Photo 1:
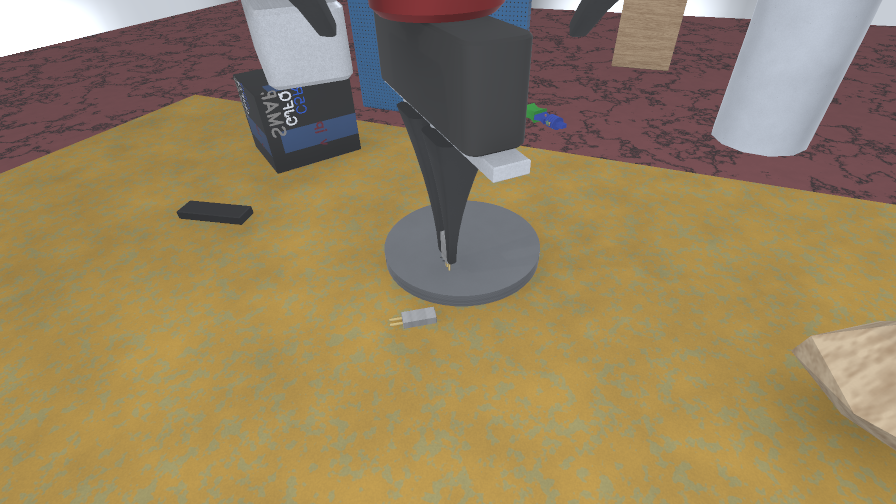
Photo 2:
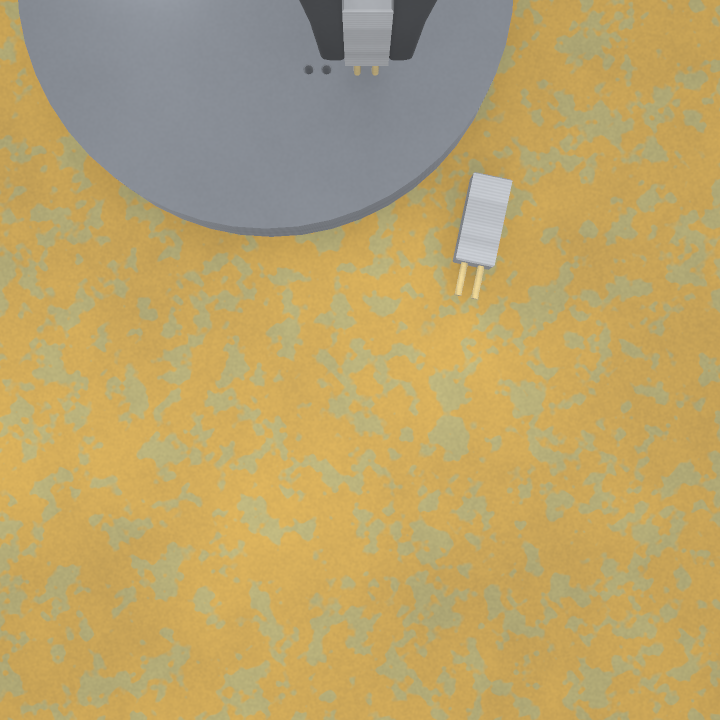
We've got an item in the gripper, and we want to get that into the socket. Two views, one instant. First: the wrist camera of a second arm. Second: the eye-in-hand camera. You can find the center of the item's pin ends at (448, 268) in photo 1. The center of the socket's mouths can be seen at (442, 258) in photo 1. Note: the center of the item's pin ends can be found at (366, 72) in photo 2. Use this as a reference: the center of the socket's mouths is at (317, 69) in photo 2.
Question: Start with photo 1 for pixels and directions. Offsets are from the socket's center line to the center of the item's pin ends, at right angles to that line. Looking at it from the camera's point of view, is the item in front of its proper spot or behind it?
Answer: front

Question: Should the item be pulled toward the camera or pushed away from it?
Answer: pushed

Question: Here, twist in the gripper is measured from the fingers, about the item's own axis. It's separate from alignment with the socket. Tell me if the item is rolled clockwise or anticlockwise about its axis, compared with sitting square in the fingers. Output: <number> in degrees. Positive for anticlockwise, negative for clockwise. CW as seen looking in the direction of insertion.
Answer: 0

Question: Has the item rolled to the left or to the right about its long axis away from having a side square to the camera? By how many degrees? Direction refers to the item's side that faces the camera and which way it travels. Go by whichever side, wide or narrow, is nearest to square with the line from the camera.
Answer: Can't tell exactly from this view: probably between 14 degrees right and 59 degrees right. I'd look again from closer, or from another side.

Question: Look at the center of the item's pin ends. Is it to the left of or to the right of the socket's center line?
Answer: right

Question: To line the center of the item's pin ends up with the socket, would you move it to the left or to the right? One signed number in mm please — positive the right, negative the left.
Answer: -3.0
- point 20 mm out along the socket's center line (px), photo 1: (441, 232)
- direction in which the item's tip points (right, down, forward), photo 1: [0.03, 0.78, 0.63]
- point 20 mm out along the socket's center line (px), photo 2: (309, 11)
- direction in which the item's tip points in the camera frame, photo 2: [0.00, 0.00, 1.00]
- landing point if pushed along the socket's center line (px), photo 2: (366, 72)
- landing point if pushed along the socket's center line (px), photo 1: (448, 268)
